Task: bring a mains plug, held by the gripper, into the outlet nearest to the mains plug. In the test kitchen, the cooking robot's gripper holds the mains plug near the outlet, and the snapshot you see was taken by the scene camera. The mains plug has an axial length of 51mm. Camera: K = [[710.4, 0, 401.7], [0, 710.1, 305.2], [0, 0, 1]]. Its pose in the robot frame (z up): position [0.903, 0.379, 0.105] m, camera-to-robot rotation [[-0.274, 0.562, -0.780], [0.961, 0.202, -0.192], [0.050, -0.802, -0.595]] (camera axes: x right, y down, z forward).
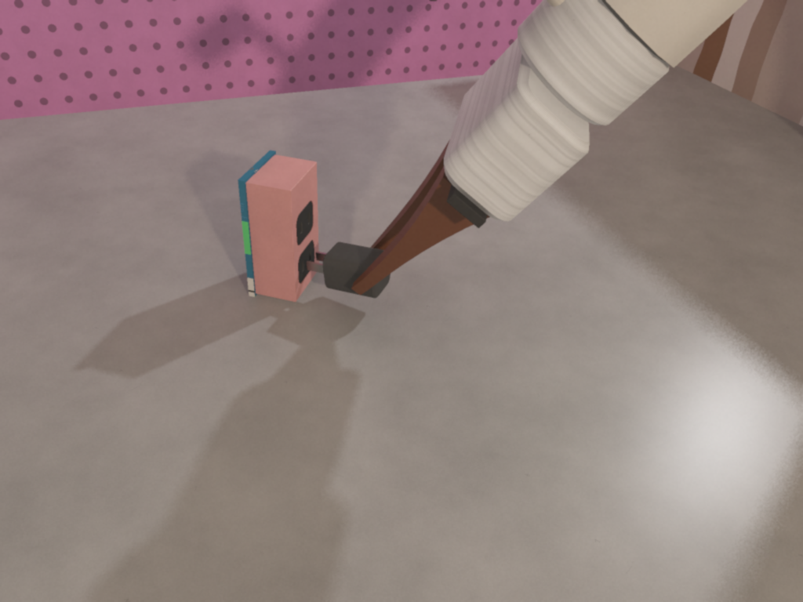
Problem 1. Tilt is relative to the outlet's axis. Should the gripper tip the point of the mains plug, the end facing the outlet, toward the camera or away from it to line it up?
Toward the camera
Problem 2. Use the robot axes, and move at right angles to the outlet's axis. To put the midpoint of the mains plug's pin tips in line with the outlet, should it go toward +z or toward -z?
-z
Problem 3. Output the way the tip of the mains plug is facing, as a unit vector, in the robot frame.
[-0.12, -0.99, -0.09]
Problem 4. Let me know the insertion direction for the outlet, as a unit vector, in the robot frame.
[0.00, -1.00, 0.00]
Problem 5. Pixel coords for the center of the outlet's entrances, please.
[306, 261]
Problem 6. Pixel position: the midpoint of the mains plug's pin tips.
[311, 260]
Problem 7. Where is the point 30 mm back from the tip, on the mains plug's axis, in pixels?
[352, 268]
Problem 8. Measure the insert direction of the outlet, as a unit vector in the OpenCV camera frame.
[-0.96, -0.20, 0.19]
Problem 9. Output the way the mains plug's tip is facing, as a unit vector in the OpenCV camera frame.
[-0.92, -0.20, 0.33]
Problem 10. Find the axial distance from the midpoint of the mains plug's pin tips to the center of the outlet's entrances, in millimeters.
3.8 mm
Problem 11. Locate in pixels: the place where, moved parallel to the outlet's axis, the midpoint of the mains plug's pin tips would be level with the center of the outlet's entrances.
[306, 259]
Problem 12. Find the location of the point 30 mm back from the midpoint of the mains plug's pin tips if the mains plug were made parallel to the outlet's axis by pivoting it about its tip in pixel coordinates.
[354, 269]
